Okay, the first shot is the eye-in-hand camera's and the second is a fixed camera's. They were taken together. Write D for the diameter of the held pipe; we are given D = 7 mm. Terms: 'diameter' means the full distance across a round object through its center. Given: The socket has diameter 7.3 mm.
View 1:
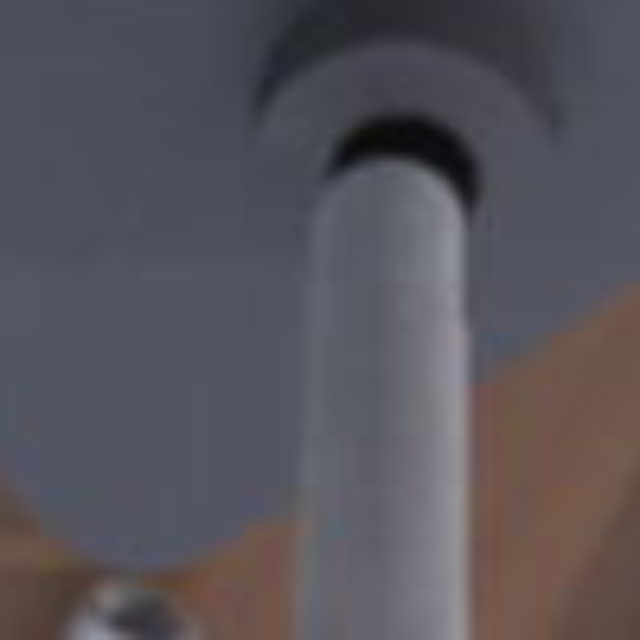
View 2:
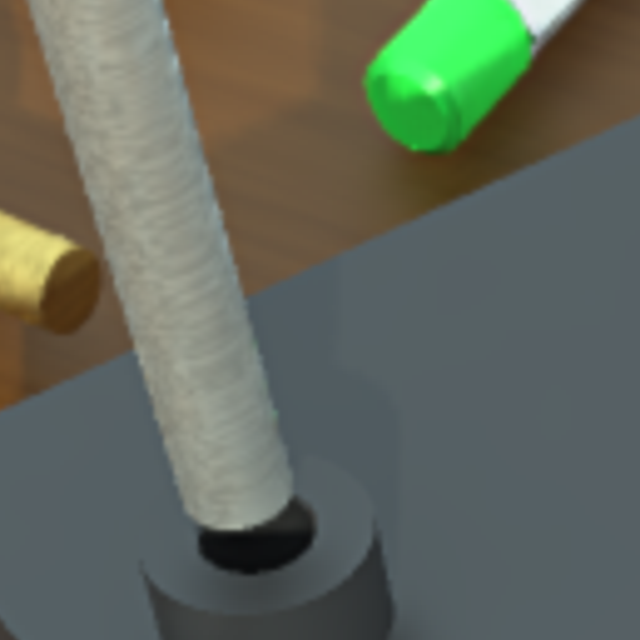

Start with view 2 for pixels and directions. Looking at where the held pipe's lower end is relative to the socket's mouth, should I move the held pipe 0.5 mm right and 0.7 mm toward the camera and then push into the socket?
No. Tilt the held pipe's tail end 2° right, pivoting on its tip. Then make that move, and guide it straight in.
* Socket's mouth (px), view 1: [401, 185]
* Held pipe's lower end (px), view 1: [388, 225]
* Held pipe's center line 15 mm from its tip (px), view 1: [384, 392]
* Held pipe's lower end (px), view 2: [238, 490]
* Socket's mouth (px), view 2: [256, 530]
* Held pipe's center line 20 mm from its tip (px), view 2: [163, 235]
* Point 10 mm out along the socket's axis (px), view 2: [227, 407]
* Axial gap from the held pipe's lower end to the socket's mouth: 2.9 mm
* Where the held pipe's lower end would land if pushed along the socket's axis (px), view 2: [246, 525]
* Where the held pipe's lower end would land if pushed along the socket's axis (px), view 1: [390, 197]
